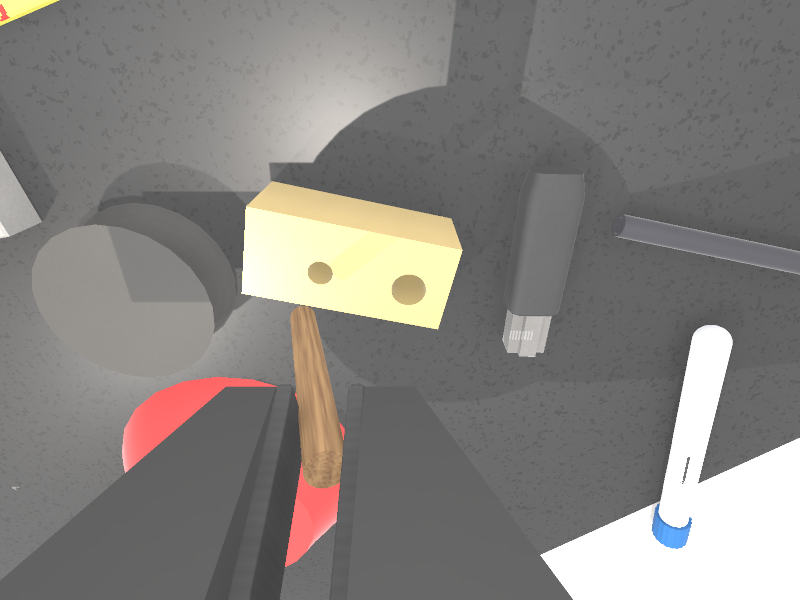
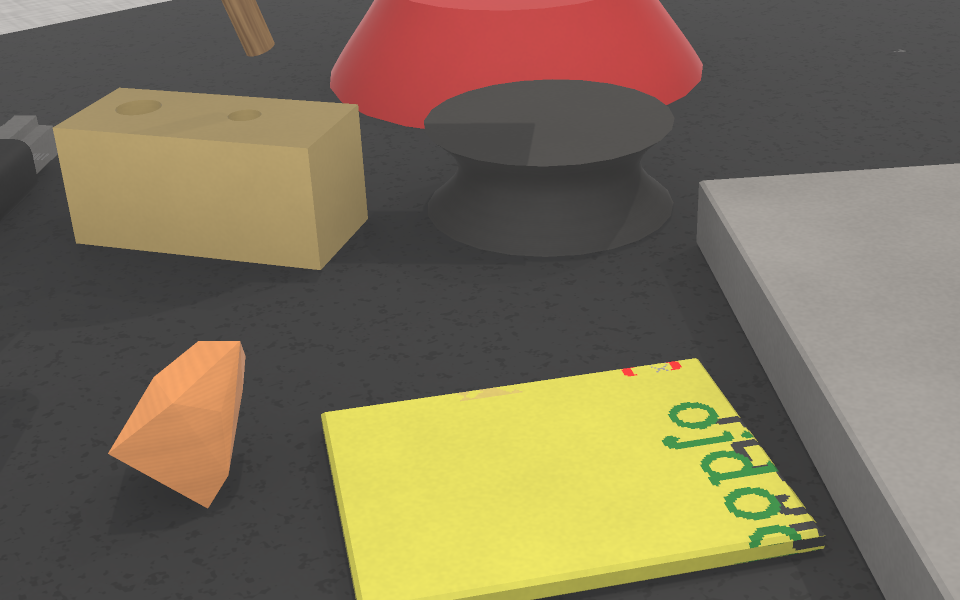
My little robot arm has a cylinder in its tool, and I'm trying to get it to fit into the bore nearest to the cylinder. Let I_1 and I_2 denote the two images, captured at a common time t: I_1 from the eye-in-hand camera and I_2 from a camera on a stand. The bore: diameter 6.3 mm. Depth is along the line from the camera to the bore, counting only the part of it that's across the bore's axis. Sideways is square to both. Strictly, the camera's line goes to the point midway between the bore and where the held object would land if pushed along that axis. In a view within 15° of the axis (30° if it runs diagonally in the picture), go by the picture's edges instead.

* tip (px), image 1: (302, 317)
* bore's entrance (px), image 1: (320, 273)
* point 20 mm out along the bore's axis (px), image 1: (305, 315)
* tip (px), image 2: (260, 48)
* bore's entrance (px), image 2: (244, 115)
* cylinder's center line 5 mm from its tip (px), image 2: (249, 24)
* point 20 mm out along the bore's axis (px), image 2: (230, 9)
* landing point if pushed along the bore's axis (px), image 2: (267, 104)
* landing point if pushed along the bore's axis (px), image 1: (311, 294)

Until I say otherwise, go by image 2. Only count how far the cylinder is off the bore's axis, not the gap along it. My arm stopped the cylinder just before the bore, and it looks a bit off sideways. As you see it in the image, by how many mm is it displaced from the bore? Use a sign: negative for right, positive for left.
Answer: -4.4 mm

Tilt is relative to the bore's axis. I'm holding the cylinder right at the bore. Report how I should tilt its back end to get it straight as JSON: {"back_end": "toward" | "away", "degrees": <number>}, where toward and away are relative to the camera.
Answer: {"back_end": "away", "degrees": 4.5}

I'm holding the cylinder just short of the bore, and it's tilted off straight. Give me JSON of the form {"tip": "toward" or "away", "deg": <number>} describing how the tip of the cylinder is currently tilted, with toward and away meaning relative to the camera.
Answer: {"tip": "away", "deg": 4.5}

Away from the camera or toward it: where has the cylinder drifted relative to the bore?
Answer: Away from it

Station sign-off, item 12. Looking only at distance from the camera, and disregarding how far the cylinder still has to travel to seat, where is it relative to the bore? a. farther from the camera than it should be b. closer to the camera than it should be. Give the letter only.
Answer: a

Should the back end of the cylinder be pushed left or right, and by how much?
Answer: Right, 16.8°

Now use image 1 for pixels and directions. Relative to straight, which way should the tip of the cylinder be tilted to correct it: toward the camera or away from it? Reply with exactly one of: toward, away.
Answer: toward
